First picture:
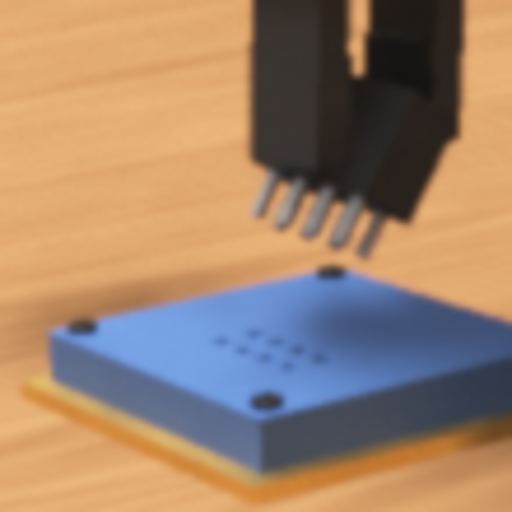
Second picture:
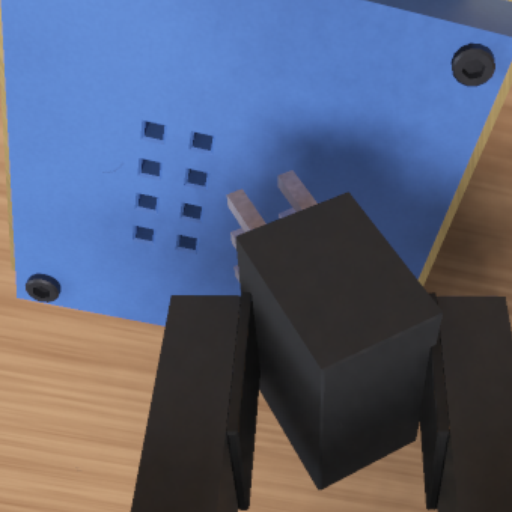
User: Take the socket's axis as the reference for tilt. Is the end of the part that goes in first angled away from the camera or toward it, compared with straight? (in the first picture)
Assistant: toward

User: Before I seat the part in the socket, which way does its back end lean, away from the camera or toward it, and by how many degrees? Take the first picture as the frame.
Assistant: Away from the camera, by 21 degrees.

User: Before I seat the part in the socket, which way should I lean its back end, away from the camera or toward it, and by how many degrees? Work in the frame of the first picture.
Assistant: Toward the camera, by 21 degrees.

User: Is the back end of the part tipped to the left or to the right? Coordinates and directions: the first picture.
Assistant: right

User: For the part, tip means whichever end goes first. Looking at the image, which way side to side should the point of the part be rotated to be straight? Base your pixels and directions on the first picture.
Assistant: Right

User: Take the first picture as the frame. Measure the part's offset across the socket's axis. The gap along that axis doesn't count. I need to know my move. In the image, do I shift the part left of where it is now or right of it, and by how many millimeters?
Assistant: Left of it, 8 mm

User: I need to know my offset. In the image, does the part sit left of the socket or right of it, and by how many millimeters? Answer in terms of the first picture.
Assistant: Right of it, 8 mm

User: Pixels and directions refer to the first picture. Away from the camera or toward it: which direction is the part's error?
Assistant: Away from the camera.

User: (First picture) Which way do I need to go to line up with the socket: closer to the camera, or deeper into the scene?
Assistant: Closer to the camera.
